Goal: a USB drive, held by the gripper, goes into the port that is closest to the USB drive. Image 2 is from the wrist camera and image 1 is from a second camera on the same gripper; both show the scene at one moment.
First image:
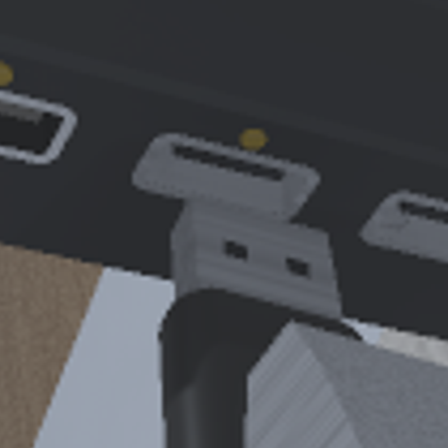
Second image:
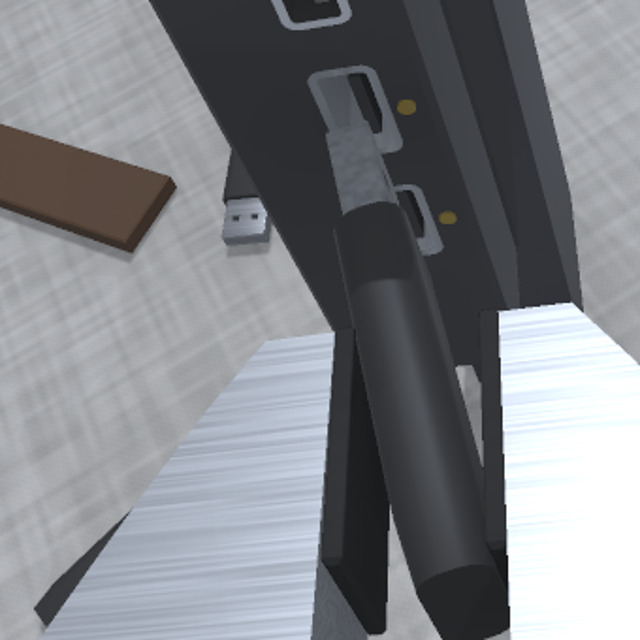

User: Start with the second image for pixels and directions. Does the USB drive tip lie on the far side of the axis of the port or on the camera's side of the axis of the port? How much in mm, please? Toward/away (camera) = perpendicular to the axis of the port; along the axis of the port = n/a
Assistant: 1.6 mm to the far side
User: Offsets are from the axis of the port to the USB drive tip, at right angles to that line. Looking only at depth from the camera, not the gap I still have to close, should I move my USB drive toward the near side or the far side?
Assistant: Toward the near side.
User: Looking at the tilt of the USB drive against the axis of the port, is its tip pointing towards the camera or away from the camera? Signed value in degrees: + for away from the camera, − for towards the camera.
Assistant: 7
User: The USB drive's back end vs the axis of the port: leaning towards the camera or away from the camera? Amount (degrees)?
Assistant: 7 degrees towards
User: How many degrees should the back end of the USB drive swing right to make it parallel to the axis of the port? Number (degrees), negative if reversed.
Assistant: -11
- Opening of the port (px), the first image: (226, 178)
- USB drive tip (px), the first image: (249, 233)
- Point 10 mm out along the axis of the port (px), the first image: (231, 277)
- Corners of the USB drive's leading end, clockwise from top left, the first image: (190, 192), (328, 231), (305, 272), (169, 234)
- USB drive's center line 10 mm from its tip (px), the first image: (260, 318)
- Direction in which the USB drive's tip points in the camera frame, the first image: [-0.11, -0.54, 0.83]
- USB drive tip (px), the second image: (361, 162)
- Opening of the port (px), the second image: (356, 113)
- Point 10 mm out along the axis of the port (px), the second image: (354, 190)
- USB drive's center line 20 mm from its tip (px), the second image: (398, 317)
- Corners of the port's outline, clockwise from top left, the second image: (315, 78), (365, 70), (395, 145), (348, 152)
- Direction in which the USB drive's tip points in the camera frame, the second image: [-0.21, -0.66, 0.72]
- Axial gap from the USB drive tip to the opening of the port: 5.3 mm
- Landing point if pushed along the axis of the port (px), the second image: (362, 122)
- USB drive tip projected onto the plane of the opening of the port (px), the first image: (245, 181)
